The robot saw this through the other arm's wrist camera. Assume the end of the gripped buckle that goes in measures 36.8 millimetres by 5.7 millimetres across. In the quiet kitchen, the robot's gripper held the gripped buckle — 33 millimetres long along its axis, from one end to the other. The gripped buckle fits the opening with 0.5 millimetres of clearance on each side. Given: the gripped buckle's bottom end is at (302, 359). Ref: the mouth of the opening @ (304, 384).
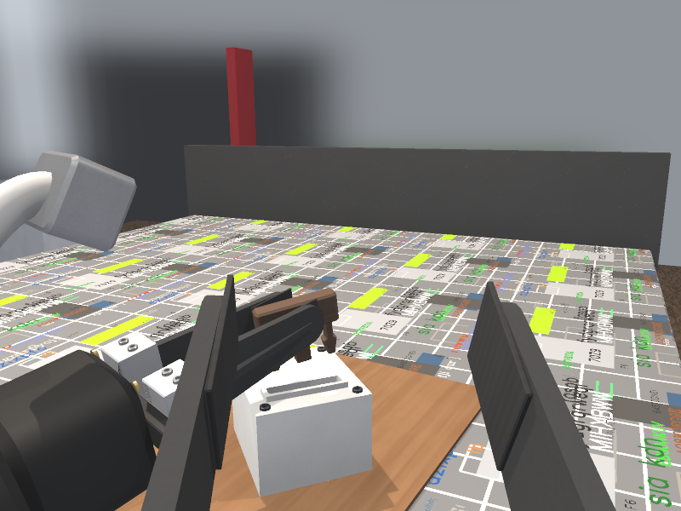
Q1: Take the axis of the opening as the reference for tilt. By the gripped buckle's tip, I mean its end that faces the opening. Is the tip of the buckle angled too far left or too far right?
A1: Too far right
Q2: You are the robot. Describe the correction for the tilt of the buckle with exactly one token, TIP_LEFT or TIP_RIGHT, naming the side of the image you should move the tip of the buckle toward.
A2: TIP_LEFT
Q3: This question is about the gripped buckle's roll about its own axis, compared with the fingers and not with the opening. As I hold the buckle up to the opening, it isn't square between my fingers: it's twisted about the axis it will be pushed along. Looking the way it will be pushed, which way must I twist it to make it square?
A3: Counterclockwise
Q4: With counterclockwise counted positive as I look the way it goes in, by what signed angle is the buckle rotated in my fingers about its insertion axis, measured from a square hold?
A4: -23°
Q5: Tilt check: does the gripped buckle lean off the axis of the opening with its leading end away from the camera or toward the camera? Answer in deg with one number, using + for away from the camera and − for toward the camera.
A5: 10
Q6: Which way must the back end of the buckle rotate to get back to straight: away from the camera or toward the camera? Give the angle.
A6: Away from the camera, 10°
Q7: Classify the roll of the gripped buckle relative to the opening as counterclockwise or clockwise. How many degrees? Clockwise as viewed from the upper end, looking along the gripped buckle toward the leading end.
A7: 2° counterclockwise
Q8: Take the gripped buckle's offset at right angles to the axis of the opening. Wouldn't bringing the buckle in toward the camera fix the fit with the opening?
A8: Yes
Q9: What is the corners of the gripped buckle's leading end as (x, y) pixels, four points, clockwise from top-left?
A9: (269, 366), (331, 346), (335, 352), (272, 372)
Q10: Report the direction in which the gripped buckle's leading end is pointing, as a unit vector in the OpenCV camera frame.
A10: [0.09, 0.91, 0.39]
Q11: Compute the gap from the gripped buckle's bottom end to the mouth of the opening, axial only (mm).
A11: 11.2
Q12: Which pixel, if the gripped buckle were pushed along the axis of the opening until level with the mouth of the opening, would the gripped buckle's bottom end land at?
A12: (303, 379)
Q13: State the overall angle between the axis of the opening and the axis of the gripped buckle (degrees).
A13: 11
